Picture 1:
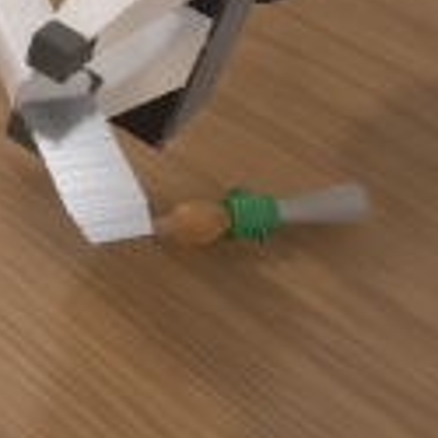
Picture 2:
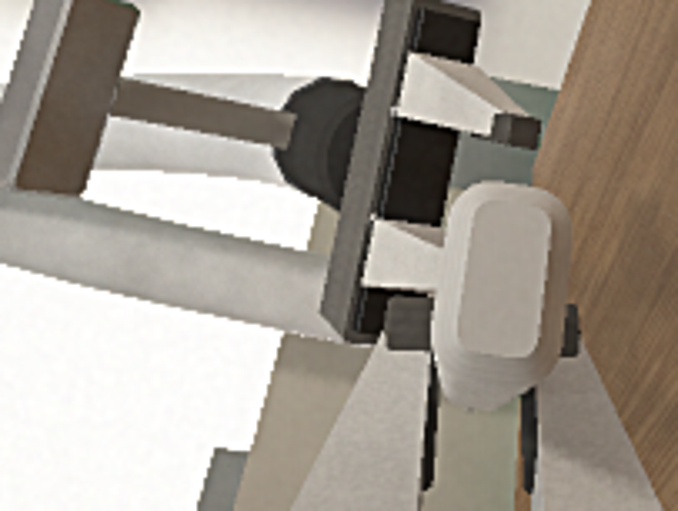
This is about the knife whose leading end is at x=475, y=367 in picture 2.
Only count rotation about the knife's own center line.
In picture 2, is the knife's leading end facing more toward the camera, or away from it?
away
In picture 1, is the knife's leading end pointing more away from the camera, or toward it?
toward
